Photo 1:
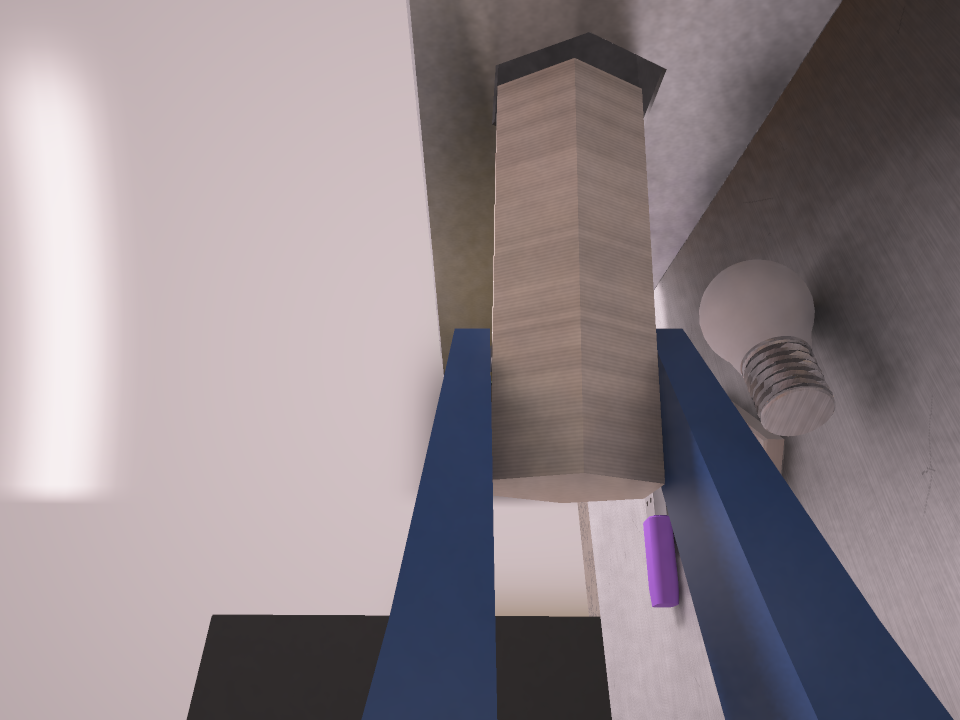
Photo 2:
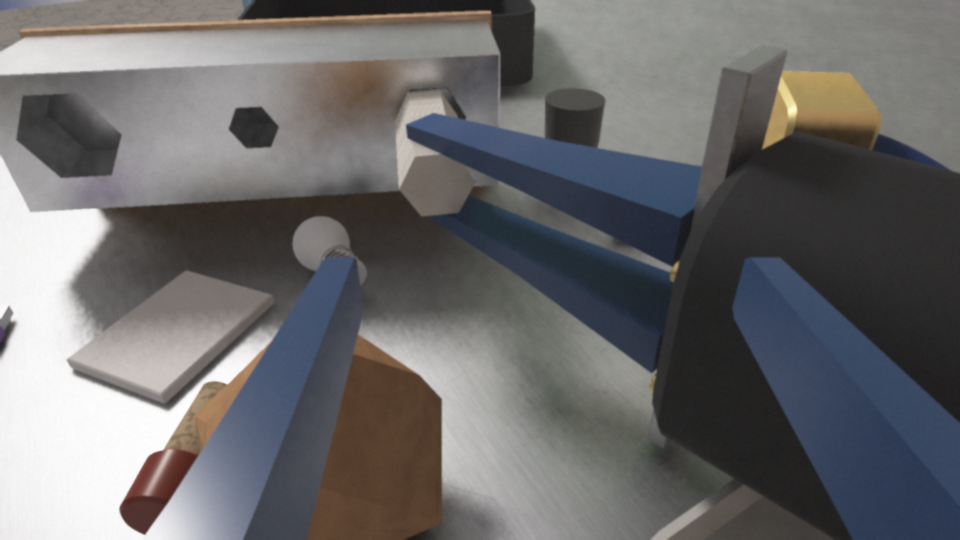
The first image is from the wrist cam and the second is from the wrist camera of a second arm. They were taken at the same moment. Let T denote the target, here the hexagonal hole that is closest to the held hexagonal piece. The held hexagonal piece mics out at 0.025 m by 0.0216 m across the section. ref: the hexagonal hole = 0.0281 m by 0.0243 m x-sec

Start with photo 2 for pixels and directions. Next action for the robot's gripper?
Shift the held hexagonal piece 1.9 mm right and 1.2 mm farther from the camera. Then push it straight in.

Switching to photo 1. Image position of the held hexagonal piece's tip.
(565, 114)

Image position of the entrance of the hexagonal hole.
(574, 98)

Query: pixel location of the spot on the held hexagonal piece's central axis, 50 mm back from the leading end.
(570, 422)

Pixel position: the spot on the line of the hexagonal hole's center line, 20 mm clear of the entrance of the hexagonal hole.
(578, 213)

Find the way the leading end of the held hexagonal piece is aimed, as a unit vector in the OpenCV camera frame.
[0.02, -0.94, 0.33]

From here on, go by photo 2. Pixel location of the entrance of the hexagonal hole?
(430, 119)

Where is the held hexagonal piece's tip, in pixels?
(426, 117)

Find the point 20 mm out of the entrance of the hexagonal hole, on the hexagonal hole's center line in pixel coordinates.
(432, 139)

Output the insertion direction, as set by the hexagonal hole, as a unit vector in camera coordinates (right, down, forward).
[-0.10, -0.60, 0.80]

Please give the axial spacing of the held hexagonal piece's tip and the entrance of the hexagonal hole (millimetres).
1.5 mm

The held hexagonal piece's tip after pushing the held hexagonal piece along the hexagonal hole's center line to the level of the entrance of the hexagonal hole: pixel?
(426, 116)

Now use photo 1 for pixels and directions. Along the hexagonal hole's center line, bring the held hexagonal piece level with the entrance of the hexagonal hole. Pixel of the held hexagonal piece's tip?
(565, 105)

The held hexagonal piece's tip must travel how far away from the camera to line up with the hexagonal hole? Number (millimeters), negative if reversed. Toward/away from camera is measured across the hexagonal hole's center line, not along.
-1.7

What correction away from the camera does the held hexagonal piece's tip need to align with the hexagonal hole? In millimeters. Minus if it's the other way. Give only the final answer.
-1.7
